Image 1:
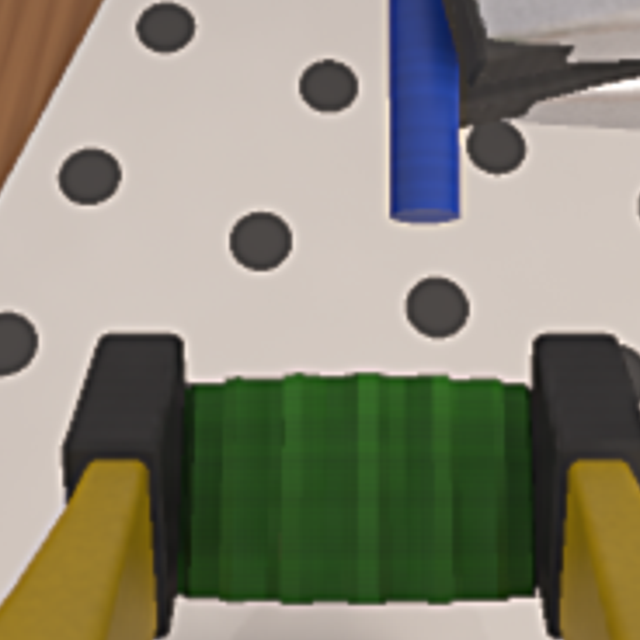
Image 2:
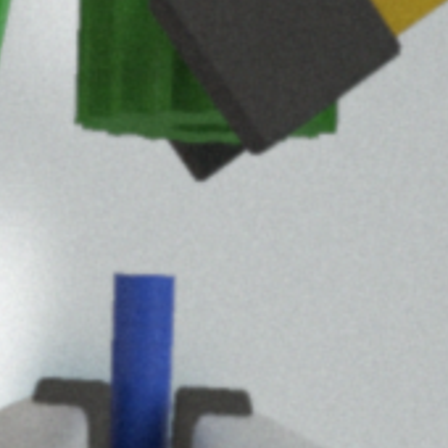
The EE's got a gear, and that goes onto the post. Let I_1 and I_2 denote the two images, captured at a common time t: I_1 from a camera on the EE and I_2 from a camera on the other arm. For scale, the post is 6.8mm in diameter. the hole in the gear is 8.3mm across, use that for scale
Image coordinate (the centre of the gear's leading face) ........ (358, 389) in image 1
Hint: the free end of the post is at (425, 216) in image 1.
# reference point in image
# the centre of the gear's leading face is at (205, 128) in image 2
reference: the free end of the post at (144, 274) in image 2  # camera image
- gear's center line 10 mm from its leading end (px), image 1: (358, 511)
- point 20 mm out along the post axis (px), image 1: (428, 435)
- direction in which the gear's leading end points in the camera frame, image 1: [0.00, -0.96, 0.29]
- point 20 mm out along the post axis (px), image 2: (151, 85)
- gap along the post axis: 16.5 mm
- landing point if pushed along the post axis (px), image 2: (199, 275)
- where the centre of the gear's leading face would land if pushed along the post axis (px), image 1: (358, 200)
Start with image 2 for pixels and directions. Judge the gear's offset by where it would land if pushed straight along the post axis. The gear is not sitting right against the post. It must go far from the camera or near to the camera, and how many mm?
Near to the camera, by 7.1 mm.
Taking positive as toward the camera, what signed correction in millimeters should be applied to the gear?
+7.1 mm
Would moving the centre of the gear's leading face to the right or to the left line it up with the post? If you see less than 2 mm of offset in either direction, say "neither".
left
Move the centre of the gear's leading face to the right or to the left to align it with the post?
left
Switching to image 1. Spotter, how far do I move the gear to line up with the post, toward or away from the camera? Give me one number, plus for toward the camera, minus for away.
-7.1 mm
